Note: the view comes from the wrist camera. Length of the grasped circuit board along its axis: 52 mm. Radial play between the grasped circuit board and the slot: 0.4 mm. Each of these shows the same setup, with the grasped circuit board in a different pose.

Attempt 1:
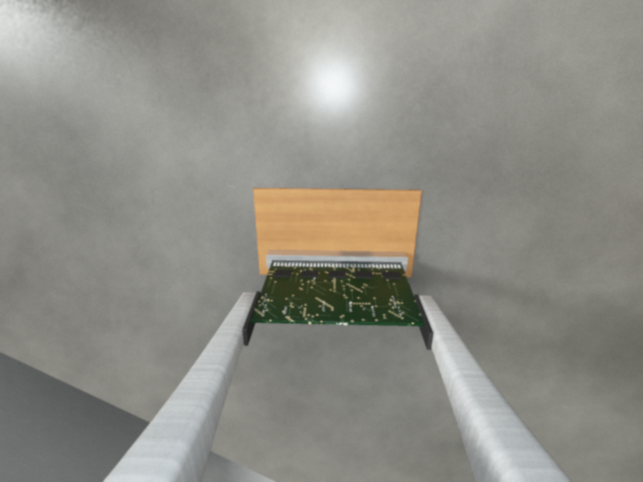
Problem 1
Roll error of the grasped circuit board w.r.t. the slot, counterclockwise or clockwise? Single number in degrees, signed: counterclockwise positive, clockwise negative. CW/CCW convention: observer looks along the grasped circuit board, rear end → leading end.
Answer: 0
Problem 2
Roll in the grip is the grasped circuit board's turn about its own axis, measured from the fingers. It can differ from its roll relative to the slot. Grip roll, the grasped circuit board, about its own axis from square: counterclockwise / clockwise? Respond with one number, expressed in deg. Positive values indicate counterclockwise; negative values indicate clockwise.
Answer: 0
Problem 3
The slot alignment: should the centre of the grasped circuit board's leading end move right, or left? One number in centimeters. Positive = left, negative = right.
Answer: 0.00
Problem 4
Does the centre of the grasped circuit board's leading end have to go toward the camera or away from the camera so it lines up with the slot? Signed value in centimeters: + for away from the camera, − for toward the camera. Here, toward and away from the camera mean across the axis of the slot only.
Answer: 0.00
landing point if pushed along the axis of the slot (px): (336, 262)

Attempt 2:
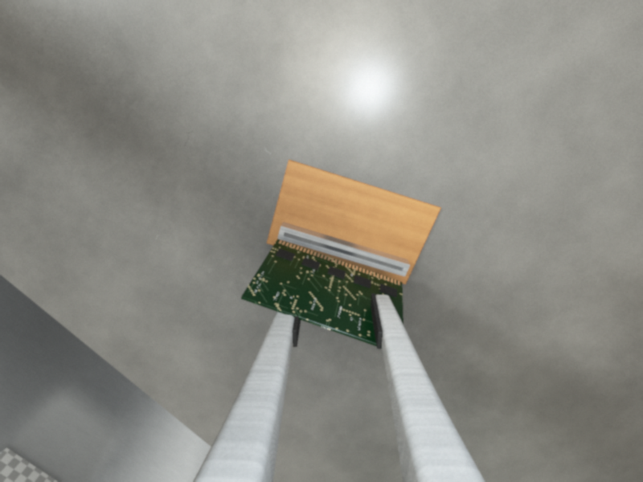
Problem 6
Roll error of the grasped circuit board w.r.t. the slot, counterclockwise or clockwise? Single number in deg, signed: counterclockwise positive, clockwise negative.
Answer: 0
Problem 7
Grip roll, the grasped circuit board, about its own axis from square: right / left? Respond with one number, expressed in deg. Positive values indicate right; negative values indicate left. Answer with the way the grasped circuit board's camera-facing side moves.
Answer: 16
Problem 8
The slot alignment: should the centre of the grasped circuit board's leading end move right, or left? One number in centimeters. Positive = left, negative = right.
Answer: -0.27
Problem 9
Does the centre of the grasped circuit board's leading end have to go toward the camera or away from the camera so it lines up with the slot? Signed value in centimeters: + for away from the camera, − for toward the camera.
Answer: 0.04
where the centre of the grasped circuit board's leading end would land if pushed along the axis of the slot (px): (339, 251)

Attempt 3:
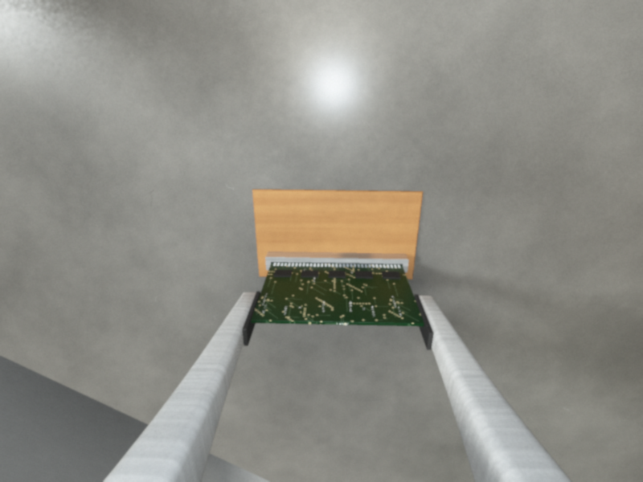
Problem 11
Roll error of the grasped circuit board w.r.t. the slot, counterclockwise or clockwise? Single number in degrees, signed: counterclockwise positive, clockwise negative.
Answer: 0
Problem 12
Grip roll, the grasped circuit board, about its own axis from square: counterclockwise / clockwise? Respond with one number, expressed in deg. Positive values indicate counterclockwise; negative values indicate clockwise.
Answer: 0
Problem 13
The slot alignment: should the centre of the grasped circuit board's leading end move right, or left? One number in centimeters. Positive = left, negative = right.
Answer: -0.01
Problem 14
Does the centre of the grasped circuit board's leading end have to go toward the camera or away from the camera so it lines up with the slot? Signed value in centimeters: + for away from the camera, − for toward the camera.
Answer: 0.01
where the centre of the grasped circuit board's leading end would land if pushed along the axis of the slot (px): (336, 264)

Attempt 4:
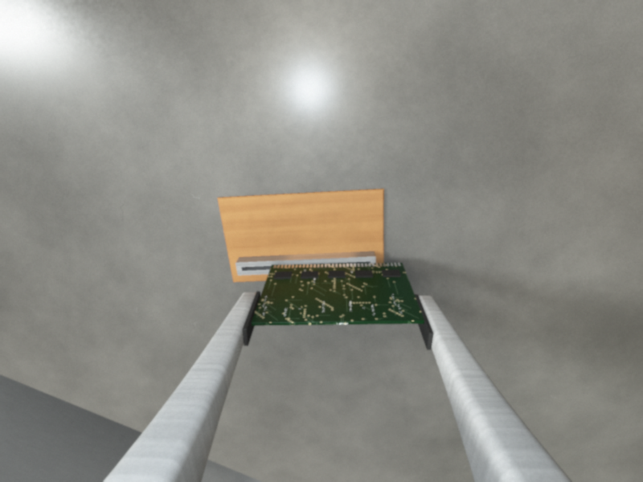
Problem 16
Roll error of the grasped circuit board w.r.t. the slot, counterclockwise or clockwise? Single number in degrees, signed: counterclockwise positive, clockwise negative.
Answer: -2
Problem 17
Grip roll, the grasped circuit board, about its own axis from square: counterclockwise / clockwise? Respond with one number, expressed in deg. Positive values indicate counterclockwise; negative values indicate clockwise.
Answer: 2
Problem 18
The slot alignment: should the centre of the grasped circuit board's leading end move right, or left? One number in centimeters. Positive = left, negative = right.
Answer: 1.72
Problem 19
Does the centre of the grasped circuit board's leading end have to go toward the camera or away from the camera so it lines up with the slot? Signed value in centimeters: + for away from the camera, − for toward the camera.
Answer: 0.35
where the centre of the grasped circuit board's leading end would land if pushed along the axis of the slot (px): (336, 262)

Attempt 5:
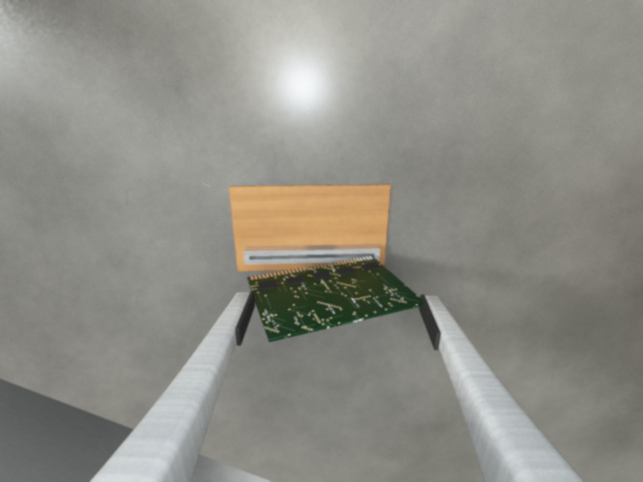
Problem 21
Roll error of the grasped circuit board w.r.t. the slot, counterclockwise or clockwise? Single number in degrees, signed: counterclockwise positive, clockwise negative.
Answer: 0
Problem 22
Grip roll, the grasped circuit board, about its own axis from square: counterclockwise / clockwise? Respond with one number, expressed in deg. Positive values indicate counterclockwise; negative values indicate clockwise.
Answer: 0
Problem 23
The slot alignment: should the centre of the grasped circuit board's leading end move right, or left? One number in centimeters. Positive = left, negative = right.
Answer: 0.00
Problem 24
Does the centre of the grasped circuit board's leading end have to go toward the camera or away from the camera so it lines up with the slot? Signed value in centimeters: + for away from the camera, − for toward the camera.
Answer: 0.00
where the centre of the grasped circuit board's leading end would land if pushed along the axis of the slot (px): (312, 256)

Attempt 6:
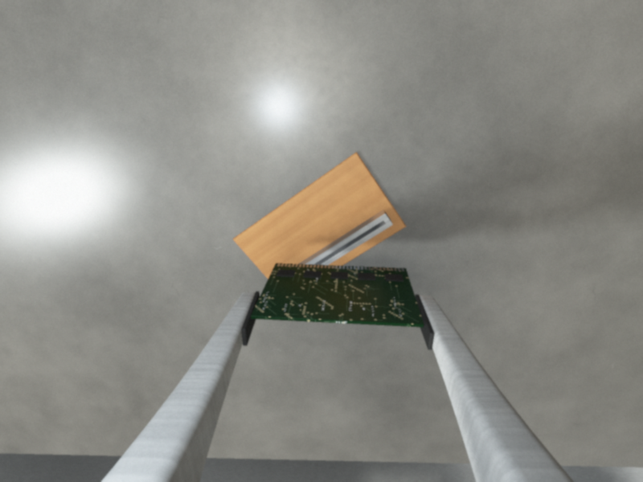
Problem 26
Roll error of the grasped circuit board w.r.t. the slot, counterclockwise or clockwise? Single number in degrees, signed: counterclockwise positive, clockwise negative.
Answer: -36
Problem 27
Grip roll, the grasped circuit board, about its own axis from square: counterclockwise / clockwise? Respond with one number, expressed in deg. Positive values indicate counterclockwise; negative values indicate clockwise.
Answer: 0
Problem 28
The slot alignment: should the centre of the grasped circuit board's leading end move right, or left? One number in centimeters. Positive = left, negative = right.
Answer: 0.46
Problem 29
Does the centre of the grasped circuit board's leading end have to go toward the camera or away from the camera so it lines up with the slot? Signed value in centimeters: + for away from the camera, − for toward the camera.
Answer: -0.04
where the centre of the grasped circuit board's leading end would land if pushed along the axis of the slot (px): (339, 255)
